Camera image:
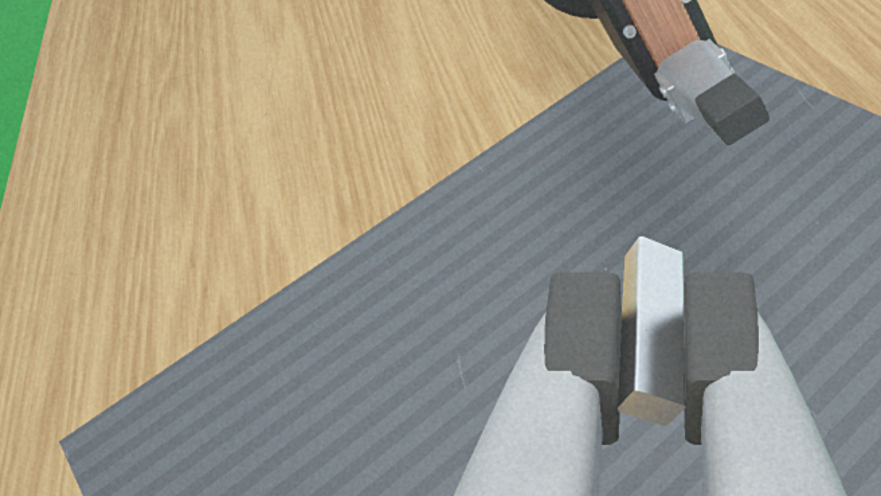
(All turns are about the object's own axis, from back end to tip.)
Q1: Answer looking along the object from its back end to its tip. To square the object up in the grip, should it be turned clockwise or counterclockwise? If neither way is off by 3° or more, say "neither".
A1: counterclockwise
